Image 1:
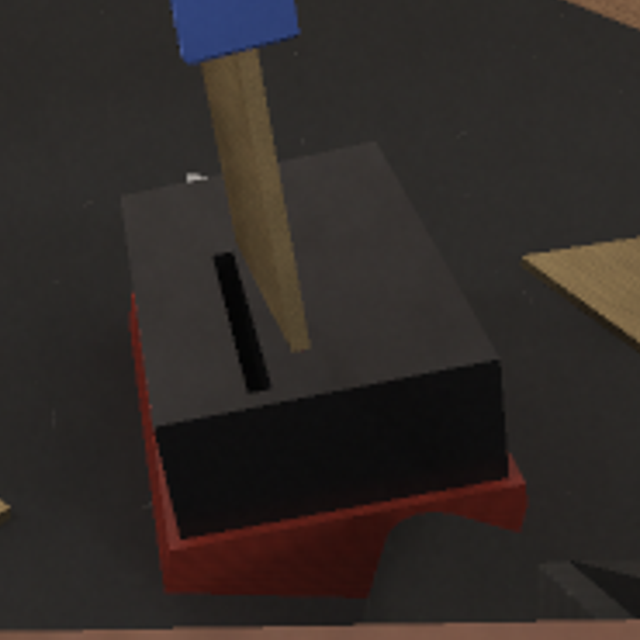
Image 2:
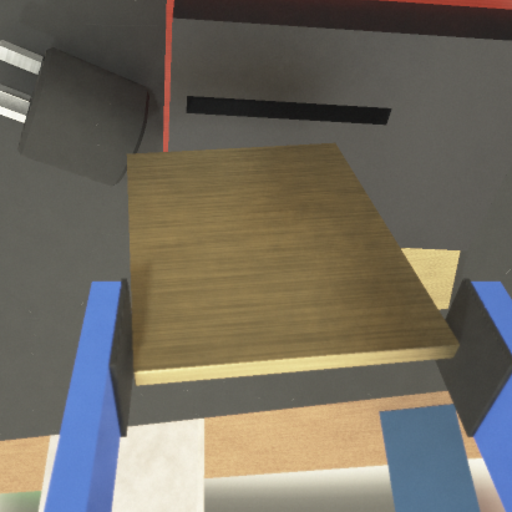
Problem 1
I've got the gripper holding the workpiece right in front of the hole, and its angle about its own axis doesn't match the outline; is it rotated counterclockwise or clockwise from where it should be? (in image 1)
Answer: It's rotated 4° counterclockwise from where it should be.

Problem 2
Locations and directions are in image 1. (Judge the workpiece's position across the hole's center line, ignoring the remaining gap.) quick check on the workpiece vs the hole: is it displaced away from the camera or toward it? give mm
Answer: toward the camera, 18.7 mm

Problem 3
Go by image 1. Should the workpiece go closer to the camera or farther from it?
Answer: Farther

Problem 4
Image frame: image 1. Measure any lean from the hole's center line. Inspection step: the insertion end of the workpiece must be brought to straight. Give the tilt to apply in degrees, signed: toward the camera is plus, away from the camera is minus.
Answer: -6°

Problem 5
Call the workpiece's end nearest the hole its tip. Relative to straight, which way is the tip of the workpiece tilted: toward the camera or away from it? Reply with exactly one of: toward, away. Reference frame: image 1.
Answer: toward

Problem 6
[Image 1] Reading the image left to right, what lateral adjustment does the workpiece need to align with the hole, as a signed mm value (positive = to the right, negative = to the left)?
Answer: -8.5 mm
